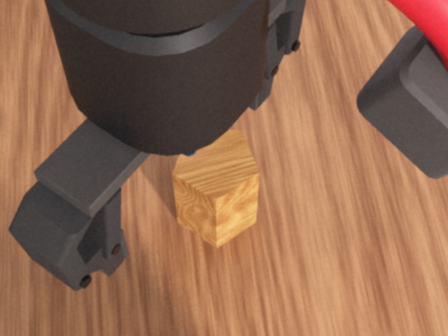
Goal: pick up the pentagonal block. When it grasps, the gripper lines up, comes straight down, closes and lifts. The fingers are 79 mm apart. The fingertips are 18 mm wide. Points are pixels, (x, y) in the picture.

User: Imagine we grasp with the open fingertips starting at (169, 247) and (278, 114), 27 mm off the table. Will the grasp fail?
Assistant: No
